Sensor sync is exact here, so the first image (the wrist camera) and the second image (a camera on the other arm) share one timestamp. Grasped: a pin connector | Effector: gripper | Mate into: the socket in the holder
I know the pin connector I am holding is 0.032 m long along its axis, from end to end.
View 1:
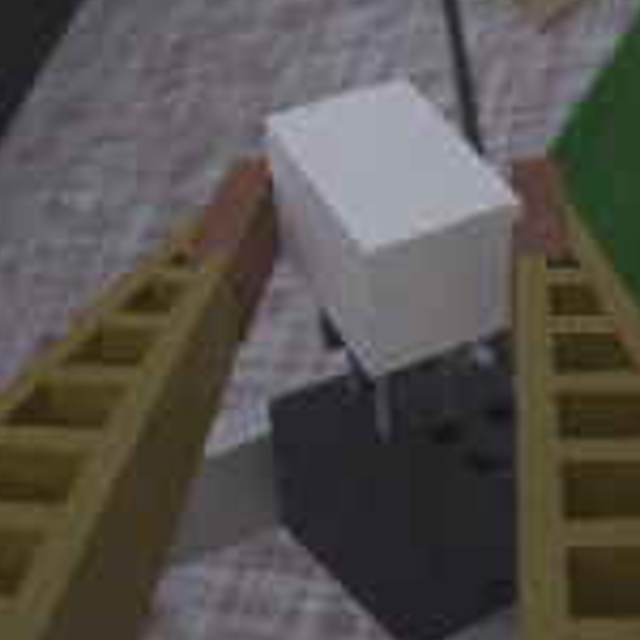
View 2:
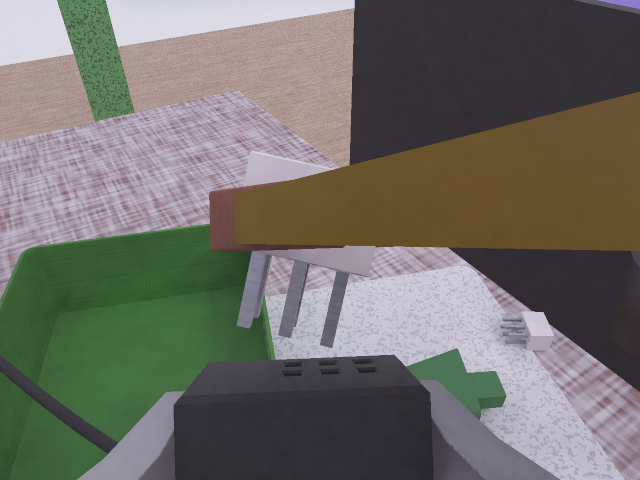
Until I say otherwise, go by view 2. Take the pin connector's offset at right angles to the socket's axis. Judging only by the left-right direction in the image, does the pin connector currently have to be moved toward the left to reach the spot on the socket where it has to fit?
No
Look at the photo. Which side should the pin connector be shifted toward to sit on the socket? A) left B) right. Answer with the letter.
B
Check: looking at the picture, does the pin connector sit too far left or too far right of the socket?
Too far left
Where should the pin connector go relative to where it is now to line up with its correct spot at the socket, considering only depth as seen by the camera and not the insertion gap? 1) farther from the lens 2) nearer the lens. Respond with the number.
1
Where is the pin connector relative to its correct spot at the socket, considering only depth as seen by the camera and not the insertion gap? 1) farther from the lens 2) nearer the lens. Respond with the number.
2
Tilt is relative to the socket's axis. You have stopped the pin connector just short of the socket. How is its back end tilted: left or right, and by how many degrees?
Right, 14°
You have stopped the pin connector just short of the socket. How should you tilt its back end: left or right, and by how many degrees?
Left, 14°
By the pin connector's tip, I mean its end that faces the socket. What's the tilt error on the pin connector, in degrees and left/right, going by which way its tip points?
14° left
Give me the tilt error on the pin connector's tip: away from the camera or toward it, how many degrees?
Away from the camera, 7°
